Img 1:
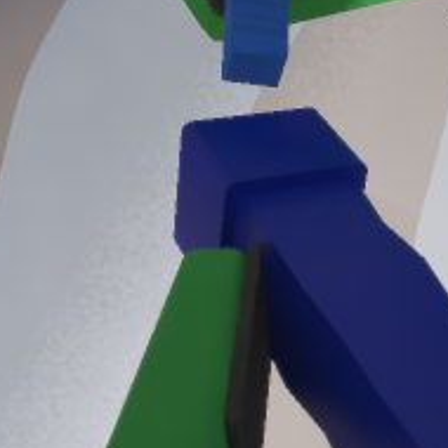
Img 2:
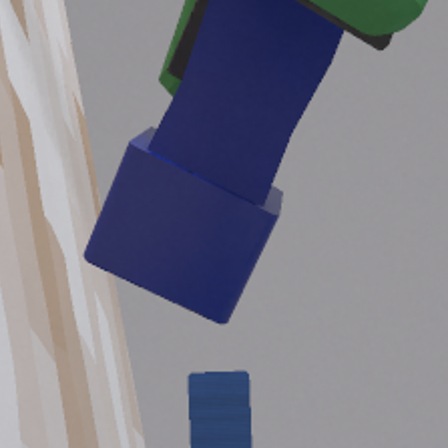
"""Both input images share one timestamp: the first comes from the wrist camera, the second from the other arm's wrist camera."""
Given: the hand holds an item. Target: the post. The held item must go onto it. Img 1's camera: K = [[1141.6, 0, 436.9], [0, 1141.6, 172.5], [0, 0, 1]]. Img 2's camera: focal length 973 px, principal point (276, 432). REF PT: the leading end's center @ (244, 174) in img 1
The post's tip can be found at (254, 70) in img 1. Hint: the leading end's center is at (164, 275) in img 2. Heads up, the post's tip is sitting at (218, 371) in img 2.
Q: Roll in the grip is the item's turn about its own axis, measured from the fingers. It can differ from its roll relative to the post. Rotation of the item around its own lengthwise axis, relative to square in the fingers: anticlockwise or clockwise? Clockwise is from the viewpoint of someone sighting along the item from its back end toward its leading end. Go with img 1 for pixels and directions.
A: clockwise
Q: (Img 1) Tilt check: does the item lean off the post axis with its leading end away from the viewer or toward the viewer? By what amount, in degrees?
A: away, 25°
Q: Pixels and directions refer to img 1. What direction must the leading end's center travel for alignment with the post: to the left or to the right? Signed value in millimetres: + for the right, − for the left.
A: 0.7
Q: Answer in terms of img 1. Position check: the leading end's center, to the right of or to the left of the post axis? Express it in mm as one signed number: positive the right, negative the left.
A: -0.7
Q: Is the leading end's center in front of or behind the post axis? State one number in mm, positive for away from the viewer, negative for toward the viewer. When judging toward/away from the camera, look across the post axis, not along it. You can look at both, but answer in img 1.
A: 5.6
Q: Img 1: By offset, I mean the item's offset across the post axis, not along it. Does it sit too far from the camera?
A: Yes.
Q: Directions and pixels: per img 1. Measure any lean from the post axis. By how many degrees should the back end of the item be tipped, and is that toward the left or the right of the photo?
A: 24°, toward the left.
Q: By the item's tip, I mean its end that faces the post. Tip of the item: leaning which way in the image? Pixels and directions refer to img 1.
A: Left
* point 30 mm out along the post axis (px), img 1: (247, 304)
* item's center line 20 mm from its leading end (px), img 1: (319, 274)
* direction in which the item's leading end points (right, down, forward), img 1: [-0.51, -0.52, 0.69]
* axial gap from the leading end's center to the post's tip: 11.0 mm
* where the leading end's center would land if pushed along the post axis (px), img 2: (168, 373)
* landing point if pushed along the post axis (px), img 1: (247, 96)
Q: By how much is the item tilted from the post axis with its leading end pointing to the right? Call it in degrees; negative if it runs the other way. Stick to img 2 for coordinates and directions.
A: -26
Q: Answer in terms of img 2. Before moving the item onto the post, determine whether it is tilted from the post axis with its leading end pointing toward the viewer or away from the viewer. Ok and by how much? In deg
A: away, 23°
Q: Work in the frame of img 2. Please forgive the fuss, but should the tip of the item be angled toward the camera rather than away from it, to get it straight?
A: Yes
